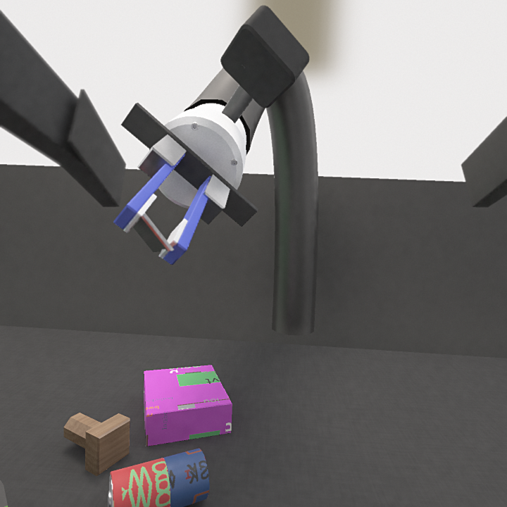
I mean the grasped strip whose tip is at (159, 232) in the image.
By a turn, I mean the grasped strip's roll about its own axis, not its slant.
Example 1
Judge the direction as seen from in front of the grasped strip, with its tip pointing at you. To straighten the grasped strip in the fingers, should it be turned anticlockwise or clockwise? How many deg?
15° anticlockwise
